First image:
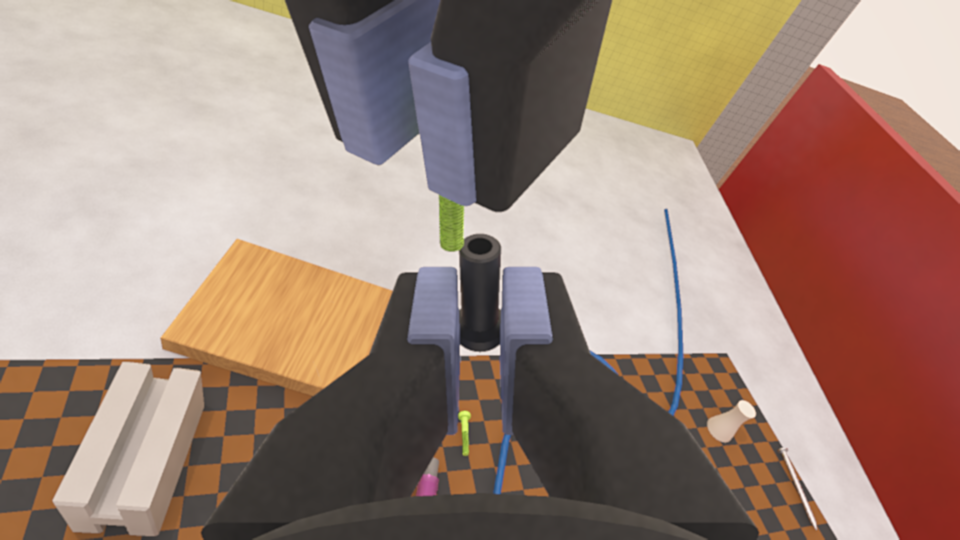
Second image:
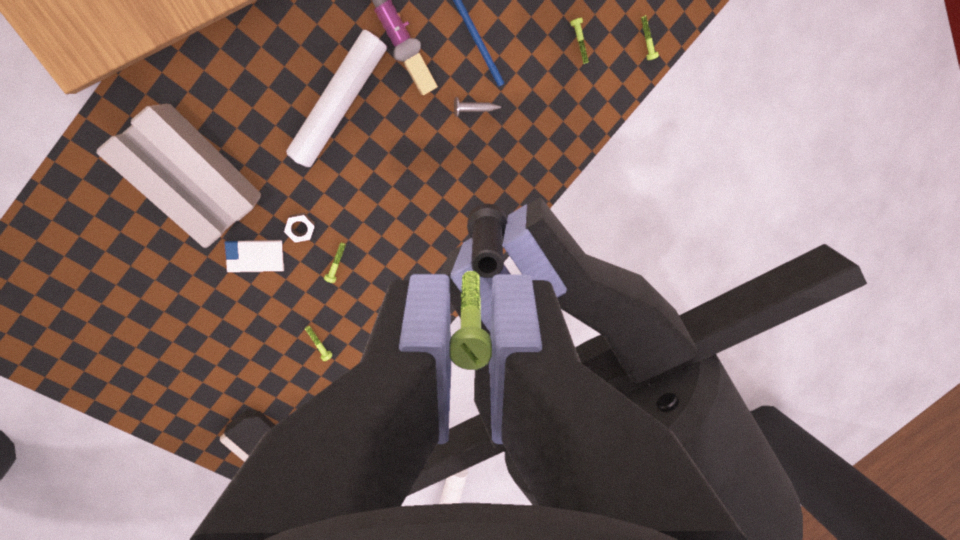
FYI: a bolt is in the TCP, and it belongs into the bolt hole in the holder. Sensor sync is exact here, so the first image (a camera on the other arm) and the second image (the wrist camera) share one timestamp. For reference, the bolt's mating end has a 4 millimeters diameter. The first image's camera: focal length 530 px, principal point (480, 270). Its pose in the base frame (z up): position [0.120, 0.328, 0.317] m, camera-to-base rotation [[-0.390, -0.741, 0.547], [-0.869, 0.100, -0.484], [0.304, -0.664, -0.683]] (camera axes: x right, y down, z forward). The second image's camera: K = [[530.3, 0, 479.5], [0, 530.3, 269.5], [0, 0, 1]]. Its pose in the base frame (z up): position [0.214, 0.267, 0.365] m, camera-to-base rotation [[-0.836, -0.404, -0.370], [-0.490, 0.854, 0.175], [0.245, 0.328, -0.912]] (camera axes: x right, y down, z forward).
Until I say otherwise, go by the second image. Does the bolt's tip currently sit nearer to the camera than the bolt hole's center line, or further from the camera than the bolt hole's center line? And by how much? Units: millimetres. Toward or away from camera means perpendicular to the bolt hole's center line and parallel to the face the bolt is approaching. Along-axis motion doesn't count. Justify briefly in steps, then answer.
The second image: tip at (470, 278), bolt hole at (487, 265)
The first image: tip at (451, 244), bolt hole at (479, 246)
Let g be the gap along the axis, d the offset away from the second image's camera, and s the offset to the right in the second image
s ≈ -3.5 mm
In the second image it looks 2.9 mm out along the axis: 0.48 g + 0.87 d + 0.03 s = 2.9
In the first image it looks 0.2 mm out along the axis: 0.73 g - 0.55 d - 0.39 s = 0.2
Solving: g = 0.7 mm, d = 3.1 mm
So: 3.1 mm further
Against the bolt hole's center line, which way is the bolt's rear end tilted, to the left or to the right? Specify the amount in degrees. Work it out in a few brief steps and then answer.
Tip at (470, 278)
20 mm back along its center line: (470, 329)
If it were straight, that would be at (468, 332)
The difference has a component of 2.5 px to the right
At about 5.38 px/mm, that's 2.5 / 5.38 = 0.5 mm
Its rear end leans asin(0.5 / 20) = 1° that way, so its tip points to the left
So: 1 degree right
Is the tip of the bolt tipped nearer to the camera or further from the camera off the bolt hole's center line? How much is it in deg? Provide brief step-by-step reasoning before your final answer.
Tip at (470, 278)
20 mm back along its center line: (470, 329)
If it were straight, that would be at (468, 332)
The difference has a component of 3.2 px nearer to the camera
At about 4.37 px/mm, that's 3.2 / 4.37 = 0.7 mm
Its rear end leans asin(0.7 / 20) = 2° that way, so its tip points further from the camera
So: 2 degrees further
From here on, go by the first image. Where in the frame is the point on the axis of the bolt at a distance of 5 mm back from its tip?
(451, 220)
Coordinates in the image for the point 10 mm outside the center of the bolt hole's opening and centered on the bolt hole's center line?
(479, 197)
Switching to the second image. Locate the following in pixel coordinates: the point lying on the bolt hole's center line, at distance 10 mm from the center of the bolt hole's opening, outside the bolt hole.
(487, 289)
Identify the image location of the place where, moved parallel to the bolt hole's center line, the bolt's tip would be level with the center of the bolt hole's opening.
(471, 276)
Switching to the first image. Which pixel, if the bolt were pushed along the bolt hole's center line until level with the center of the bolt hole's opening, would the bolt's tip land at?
(451, 247)
